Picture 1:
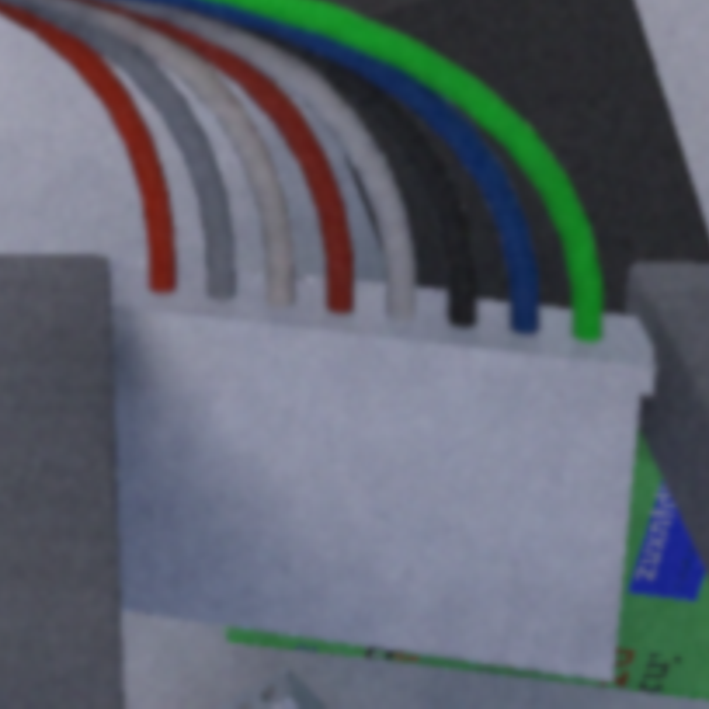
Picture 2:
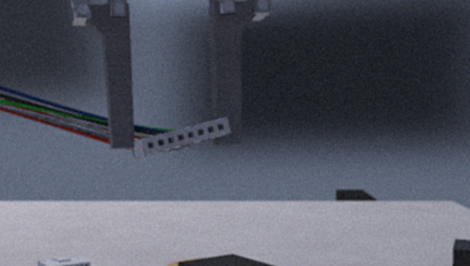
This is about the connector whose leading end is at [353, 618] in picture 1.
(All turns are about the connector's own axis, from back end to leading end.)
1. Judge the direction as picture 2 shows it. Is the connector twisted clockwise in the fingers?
No

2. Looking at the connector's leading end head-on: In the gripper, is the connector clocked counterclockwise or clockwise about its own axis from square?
Counterclockwise

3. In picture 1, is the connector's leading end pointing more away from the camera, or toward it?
Away

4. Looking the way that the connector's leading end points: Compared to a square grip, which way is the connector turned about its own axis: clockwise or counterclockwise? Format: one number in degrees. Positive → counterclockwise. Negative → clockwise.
-12

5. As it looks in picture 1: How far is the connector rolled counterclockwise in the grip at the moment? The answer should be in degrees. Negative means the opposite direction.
-12
